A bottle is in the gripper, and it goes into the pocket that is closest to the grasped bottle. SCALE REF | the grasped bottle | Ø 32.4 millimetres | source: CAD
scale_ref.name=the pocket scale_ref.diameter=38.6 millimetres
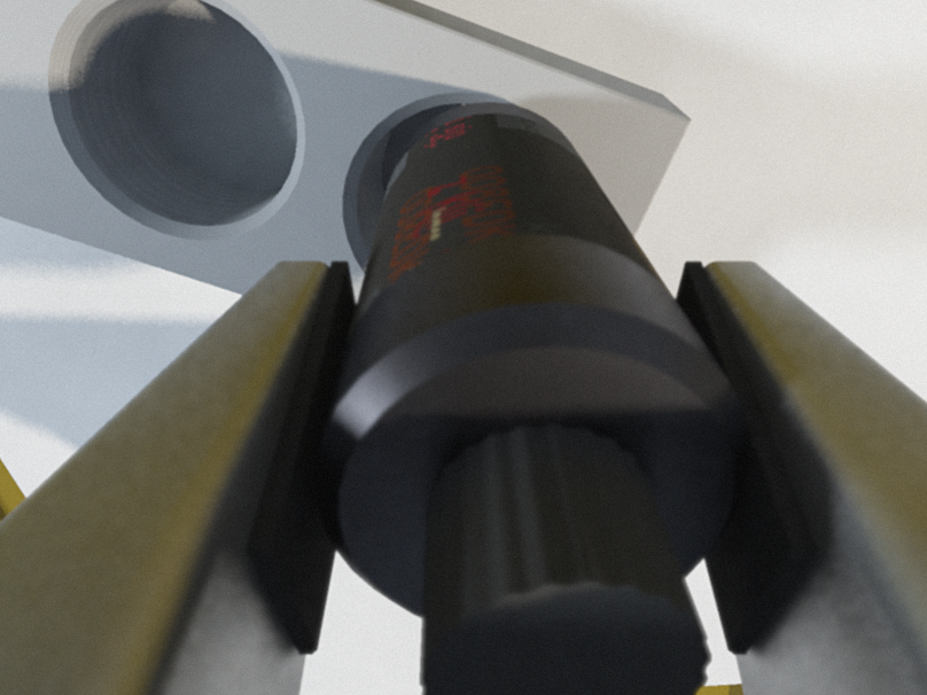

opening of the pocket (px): (464, 219)
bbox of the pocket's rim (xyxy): [354, 105, 576, 317]

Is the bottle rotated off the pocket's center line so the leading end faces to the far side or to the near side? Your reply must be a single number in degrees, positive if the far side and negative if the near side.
0

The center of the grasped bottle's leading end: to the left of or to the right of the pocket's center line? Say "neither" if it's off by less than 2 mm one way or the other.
right
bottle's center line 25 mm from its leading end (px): (498, 265)
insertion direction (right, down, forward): [0.06, -0.44, 0.90]
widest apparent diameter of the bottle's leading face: 173 px
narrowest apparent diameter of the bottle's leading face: 163 px
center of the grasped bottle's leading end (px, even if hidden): (487, 200)

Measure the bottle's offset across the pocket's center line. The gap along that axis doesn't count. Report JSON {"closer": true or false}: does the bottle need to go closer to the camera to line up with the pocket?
{"closer": false}

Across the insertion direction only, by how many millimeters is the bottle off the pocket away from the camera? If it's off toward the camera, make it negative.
-5.6 mm
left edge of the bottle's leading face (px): (402, 182)
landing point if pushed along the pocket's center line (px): (488, 193)
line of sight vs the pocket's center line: 21°

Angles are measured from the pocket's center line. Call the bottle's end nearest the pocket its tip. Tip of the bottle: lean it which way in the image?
Right

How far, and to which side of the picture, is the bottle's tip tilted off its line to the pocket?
7° to the left
